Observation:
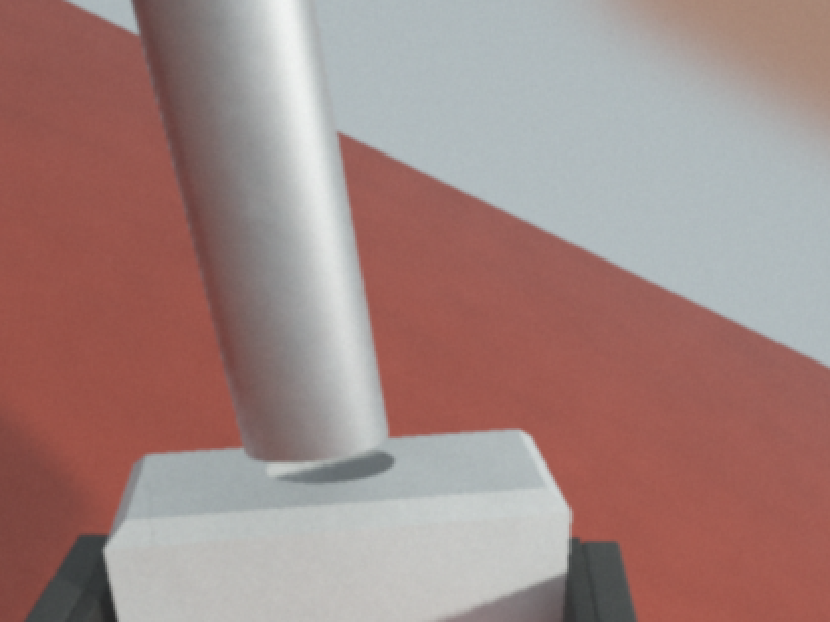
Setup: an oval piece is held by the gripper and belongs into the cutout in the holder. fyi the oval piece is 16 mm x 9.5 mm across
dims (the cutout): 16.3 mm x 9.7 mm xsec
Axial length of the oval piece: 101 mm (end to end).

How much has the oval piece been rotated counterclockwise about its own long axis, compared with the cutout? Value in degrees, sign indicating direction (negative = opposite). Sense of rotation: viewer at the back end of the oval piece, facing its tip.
-9
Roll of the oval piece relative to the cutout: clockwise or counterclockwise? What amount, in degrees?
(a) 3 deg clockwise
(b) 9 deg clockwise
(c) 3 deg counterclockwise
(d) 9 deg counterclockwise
b
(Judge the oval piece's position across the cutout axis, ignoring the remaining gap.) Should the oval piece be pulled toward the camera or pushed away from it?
pushed
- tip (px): (316, 442)
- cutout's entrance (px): (331, 464)
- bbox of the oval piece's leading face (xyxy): [245, 422, 387, 463]
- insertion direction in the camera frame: [0.00, 0.89, 0.46]
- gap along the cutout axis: 8.6 mm
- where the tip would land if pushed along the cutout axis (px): (322, 509)
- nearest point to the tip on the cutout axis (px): (326, 402)
